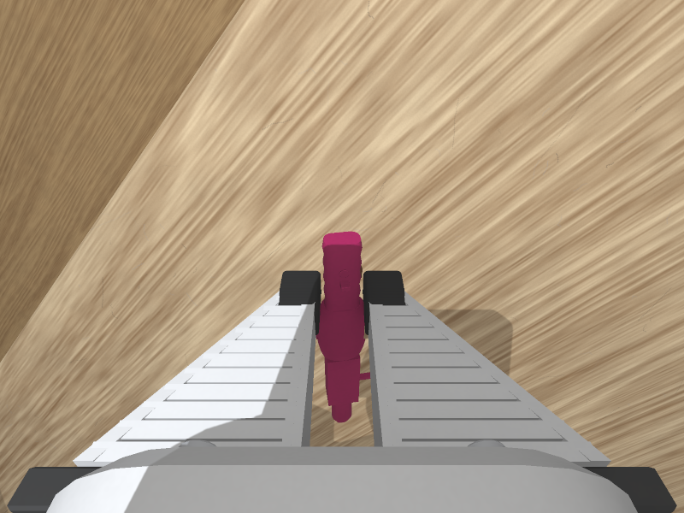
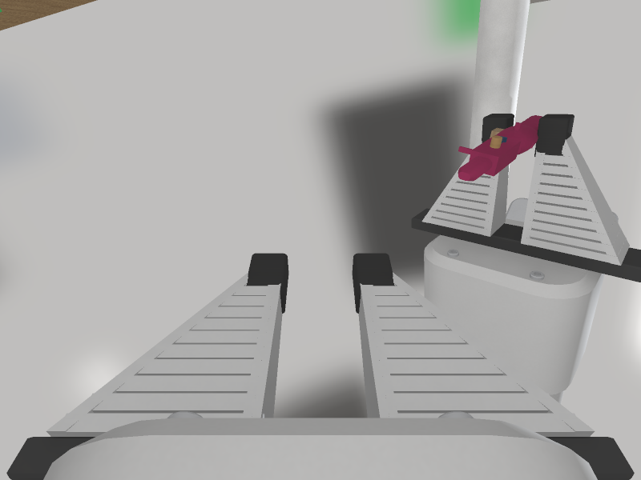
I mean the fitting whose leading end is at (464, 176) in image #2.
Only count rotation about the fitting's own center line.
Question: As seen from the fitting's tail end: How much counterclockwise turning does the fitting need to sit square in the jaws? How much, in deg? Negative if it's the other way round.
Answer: -10
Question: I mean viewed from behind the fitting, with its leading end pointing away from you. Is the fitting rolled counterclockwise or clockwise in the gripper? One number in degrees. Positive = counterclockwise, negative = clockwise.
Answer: 10
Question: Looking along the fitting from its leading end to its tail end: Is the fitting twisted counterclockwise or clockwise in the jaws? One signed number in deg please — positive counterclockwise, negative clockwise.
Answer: -10
